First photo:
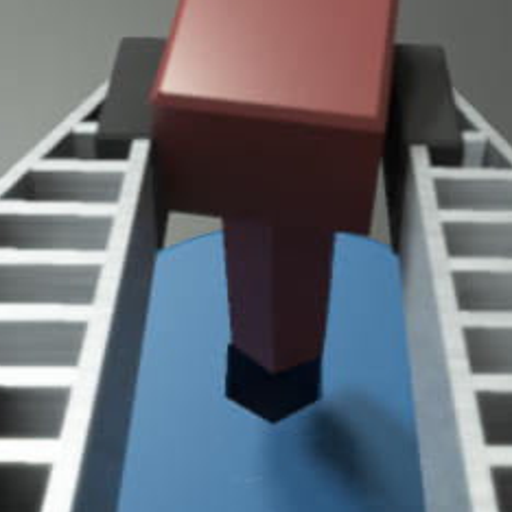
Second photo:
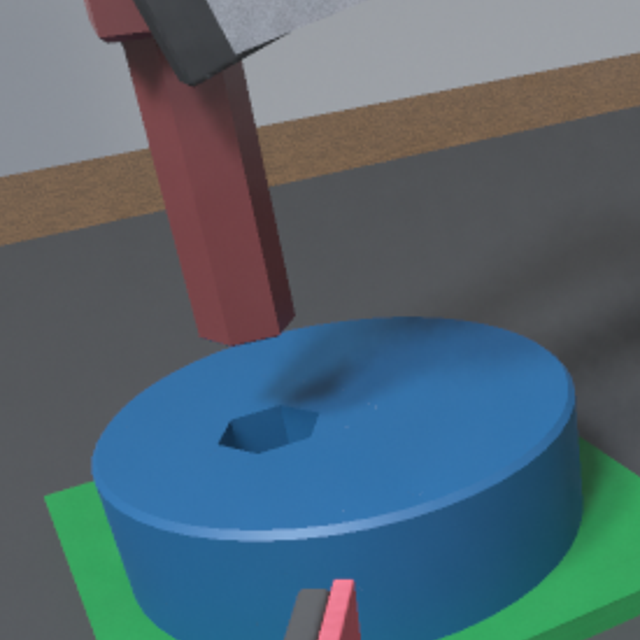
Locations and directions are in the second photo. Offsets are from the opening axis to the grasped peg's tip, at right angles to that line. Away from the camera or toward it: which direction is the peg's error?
Away from the camera.
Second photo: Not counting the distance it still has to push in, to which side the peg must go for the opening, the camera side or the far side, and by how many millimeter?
To the camera side, 1.1 mm.
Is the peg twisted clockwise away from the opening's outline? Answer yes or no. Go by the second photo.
Yes
